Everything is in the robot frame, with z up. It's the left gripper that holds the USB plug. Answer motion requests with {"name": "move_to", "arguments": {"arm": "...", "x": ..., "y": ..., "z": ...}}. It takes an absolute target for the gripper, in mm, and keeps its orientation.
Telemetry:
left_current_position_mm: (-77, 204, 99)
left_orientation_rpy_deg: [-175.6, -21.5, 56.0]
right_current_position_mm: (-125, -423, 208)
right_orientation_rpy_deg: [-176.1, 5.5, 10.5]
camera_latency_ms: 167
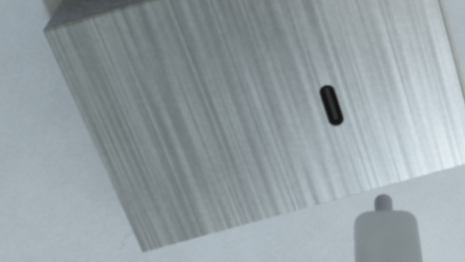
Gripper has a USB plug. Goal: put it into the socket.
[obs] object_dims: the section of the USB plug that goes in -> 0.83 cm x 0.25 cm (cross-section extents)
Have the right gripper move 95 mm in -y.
{"name": "move_to", "arguments": {"arm": "right", "x": -125, "y": -518, "z": 208}}
